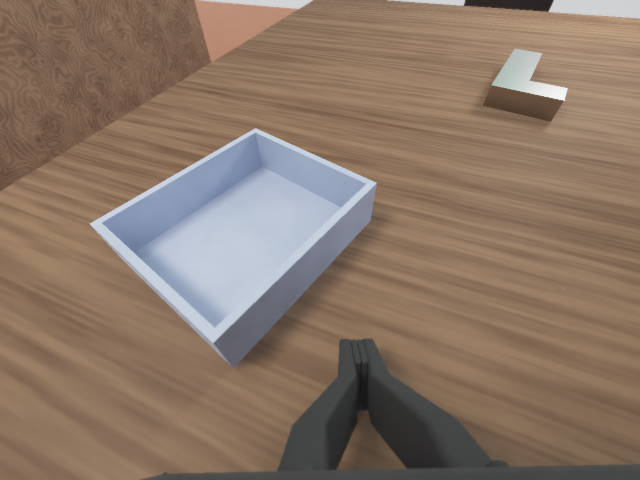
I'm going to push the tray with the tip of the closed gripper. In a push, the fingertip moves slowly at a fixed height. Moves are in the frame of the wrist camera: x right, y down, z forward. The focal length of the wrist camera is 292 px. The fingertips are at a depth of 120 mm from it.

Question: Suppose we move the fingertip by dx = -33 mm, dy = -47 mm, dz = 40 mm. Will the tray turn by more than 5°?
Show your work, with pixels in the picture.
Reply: The push goes from (356, 361) to (287, 245).
In the picture, it goes mostly up.
The center of mass is at (248, 228).
The push's line passes right of the center of mass.
Pushing up, right of the center of mass, turns it counterclockwise.
Answer: Yes
